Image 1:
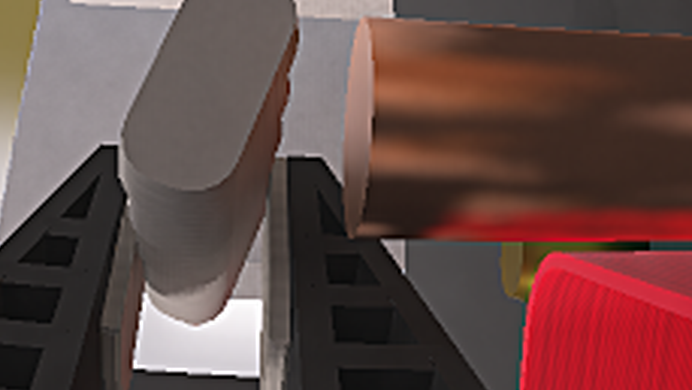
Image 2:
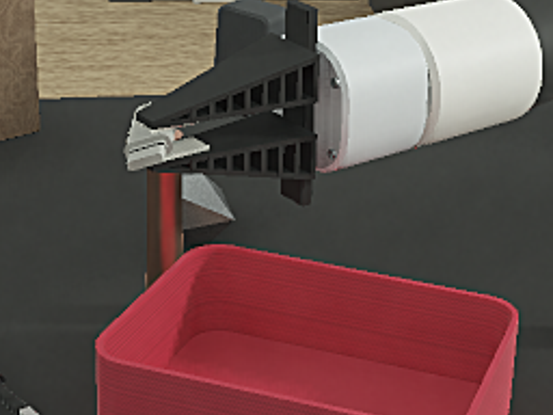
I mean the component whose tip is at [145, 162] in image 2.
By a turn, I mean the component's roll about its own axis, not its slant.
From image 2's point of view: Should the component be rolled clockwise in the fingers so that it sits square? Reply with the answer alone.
yes
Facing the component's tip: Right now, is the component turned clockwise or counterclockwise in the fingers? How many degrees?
19° counterclockwise
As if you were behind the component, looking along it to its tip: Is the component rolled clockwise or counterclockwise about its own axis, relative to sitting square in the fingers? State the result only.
clockwise
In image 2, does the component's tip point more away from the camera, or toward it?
toward
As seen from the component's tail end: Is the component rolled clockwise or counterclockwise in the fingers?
clockwise
